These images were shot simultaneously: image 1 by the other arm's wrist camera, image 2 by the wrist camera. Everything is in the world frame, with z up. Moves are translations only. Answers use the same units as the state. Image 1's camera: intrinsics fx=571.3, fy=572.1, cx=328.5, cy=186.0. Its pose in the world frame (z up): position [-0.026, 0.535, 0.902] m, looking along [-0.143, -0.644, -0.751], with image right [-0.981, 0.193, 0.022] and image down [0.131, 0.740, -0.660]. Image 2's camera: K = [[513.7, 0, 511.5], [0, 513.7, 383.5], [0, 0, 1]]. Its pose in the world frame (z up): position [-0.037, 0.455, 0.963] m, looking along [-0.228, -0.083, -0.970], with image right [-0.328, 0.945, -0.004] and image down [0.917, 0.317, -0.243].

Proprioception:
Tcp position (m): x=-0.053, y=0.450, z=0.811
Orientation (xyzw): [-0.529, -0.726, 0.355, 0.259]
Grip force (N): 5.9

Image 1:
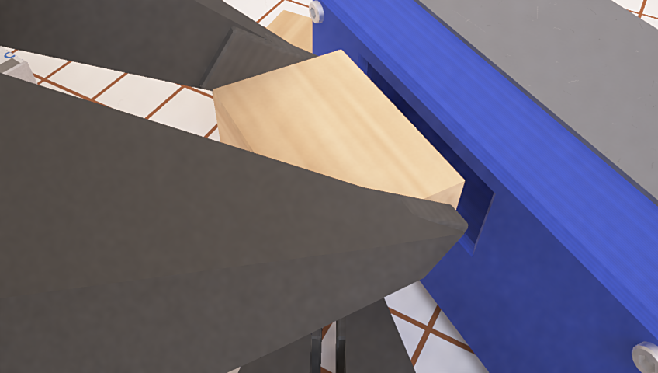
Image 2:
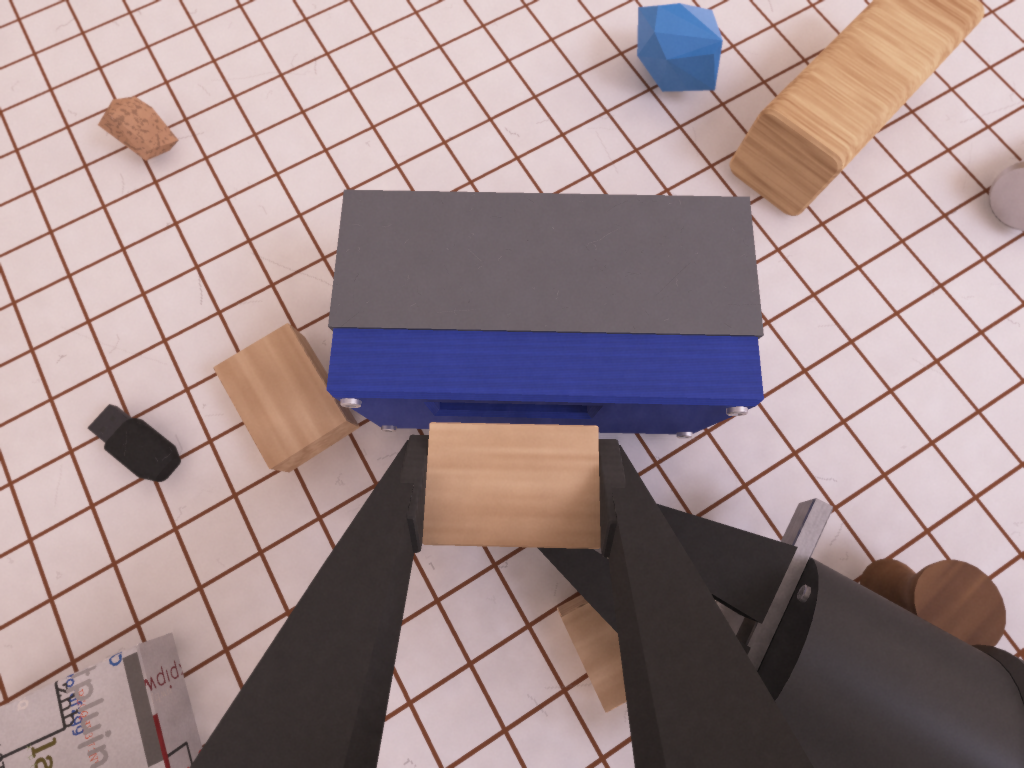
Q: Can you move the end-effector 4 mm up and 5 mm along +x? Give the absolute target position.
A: x=-0.048, y=0.450, z=0.815
